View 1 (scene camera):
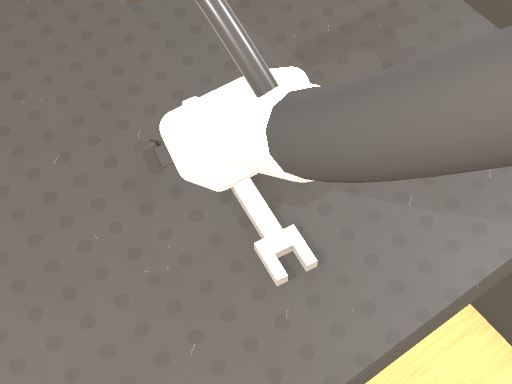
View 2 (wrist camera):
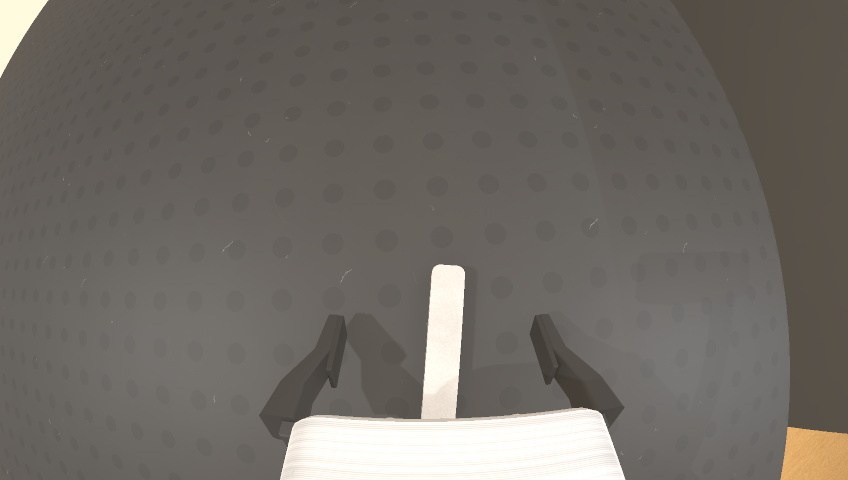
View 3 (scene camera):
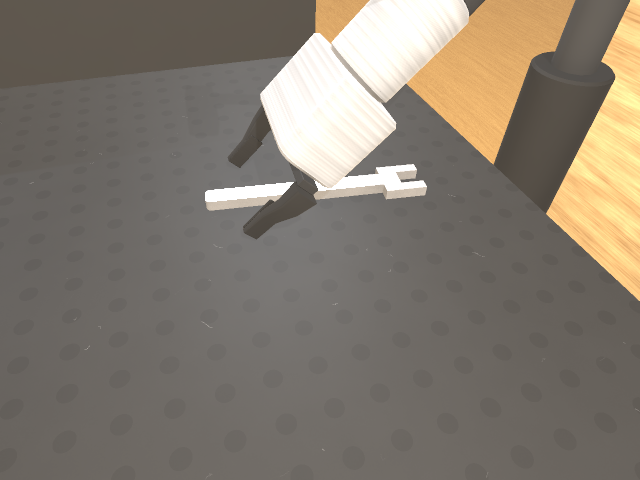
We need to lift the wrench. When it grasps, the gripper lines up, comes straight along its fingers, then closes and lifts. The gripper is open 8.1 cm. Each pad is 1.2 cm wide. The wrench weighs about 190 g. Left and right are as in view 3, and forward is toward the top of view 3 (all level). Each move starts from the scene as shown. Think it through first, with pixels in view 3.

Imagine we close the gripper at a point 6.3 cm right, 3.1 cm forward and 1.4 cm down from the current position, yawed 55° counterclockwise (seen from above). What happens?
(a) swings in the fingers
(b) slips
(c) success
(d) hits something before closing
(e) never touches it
Open fingertips: [278, 175] and [369, 197]
Their height above the table: -0.6 cm
Way in: a finger hits the wrench at [381, 169].
Answer: d

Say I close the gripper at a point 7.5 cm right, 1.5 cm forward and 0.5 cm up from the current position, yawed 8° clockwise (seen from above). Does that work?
Open fingertips: [332, 151] and [347, 213]
Their height above the table: 1.3 cm
Way in: clear.
Between the pads: nothing. They close 0.1 cm short of it.
Answer: No

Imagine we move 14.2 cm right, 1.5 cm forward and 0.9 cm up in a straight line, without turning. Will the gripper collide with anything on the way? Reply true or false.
Path of the gripper's tip: [240, 194] to [423, 177]
Height above the table: 0.8 cm to 1.7 cm
Nothing is in the way.
Answer: false

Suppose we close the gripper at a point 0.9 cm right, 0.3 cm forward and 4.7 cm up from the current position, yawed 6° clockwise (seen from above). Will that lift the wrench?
Open fingertips: [245, 110] and [250, 173]
Their height above the table: 5.5 cm
Way in: clear.
Between the pads: nothing. They close 6.0 cm to the side of it.
Answer: No

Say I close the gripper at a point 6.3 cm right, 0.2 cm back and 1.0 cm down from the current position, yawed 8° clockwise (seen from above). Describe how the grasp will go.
Open fingertips: [316, 177] and [329, 244]
Their height above the table: -0.1 cm
Way in: a finger hits the table at [327, 173].
Answer: A finger hits the table on the way in.
